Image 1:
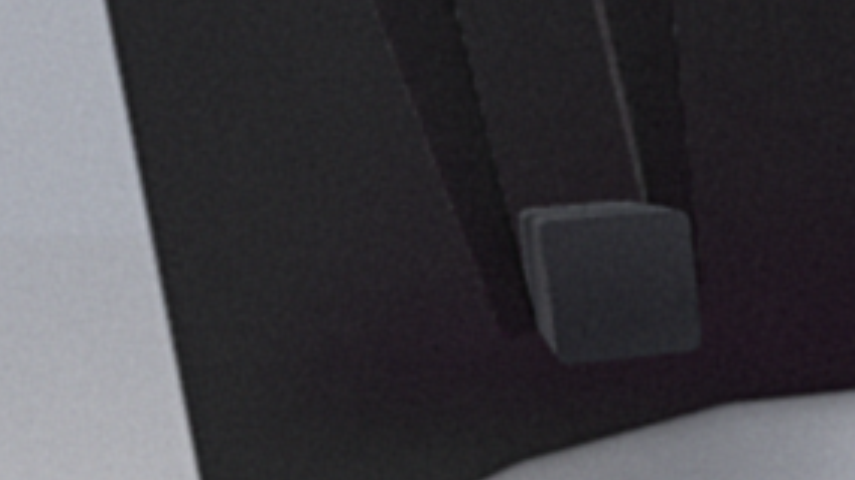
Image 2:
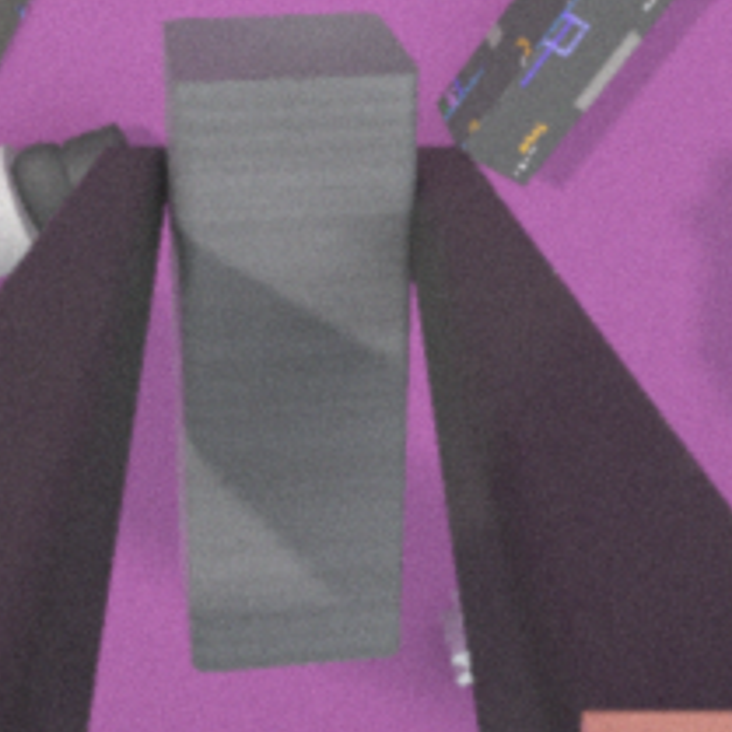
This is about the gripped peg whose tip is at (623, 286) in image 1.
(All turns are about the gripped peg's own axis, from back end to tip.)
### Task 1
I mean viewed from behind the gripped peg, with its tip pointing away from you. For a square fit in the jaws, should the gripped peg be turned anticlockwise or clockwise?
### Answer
Clockwise
